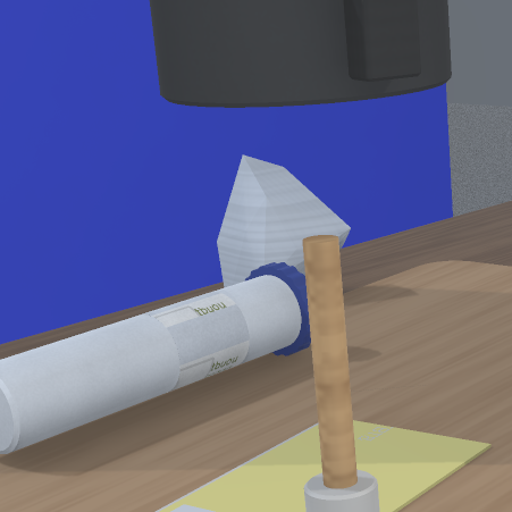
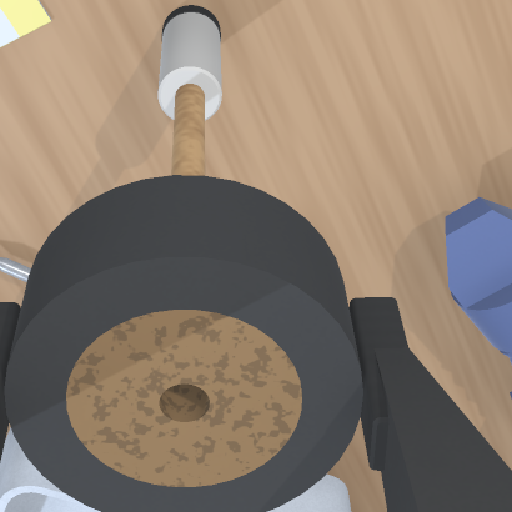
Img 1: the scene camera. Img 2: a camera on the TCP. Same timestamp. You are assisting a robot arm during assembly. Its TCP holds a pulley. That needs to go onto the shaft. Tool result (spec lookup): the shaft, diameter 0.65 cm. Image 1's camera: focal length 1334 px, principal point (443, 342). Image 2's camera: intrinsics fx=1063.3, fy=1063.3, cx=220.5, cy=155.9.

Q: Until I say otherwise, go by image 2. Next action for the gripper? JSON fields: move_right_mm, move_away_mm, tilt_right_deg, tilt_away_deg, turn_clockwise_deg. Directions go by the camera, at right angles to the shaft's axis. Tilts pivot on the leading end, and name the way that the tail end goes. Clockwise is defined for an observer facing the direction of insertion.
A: {"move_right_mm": -0.2, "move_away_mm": -0.1, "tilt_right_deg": 0, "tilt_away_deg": 0, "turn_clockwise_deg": 0}
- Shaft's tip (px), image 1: (320, 238)
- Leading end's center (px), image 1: (307, 88)
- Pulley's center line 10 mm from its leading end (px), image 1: (302, 28)
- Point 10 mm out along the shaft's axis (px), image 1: (315, 183)
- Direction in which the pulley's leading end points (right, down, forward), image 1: [0.05, 0.95, 0.30]
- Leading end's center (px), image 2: (186, 308)
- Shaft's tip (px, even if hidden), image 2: (187, 215)
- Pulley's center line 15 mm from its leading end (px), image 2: (185, 373)
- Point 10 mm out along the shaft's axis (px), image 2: (186, 247)
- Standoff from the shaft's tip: 27 mm
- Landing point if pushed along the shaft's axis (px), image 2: (188, 215)
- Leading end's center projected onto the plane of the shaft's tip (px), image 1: (320, 239)
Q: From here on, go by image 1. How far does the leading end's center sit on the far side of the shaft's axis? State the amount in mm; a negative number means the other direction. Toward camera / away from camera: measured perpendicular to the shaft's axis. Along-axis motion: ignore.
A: 0
